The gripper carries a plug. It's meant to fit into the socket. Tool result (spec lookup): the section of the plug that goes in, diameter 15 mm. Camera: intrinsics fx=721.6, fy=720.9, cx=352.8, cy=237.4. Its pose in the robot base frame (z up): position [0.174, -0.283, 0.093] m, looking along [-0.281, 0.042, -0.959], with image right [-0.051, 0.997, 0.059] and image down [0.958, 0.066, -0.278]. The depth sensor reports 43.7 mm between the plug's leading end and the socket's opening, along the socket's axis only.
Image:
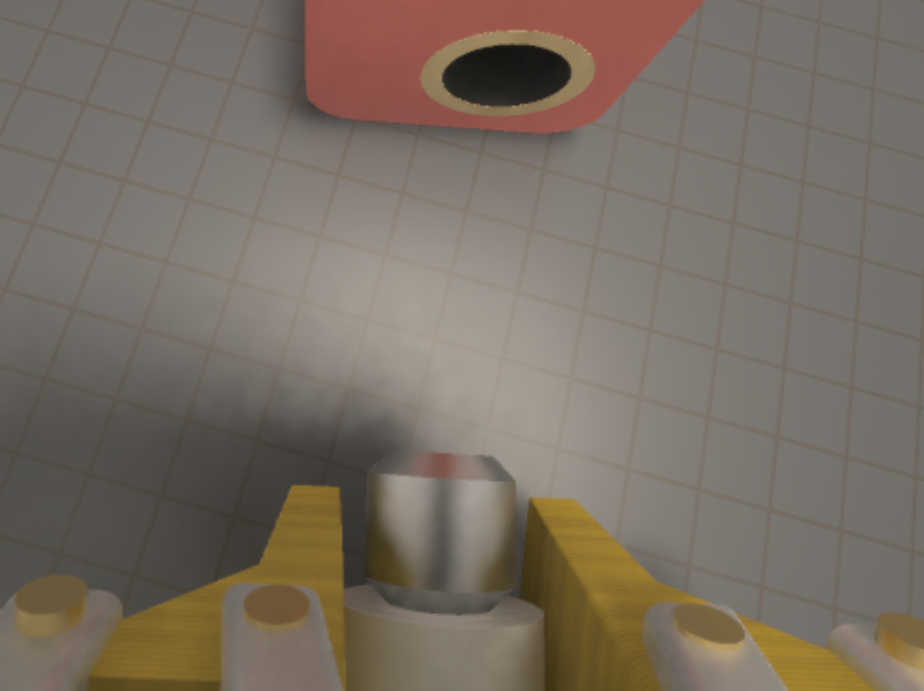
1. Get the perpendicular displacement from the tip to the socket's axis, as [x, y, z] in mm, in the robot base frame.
[0.0, 7.1, -0.1]

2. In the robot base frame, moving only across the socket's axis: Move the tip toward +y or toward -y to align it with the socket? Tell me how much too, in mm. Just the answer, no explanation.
7.1 mm +y

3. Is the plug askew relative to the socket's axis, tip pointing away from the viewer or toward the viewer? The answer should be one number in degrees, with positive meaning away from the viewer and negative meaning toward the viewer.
0

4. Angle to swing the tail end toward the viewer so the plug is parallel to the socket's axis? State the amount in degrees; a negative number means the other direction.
0

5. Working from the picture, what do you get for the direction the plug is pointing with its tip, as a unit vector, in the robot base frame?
[-1.00, 0.01, 0.00]

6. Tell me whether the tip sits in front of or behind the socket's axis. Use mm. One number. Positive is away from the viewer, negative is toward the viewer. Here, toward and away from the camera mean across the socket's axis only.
-1.6

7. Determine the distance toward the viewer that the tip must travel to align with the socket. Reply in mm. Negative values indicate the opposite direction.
-1.6
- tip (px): (441, 452)
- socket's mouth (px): (505, 77)
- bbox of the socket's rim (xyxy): [442, 43, 571, 106]
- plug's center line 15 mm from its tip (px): (437, 613)
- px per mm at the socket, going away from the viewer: 4.1
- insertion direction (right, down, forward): [0.05, -0.96, 0.28]
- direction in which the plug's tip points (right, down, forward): [0.06, -0.96, 0.28]
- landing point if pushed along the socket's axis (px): (447, 72)
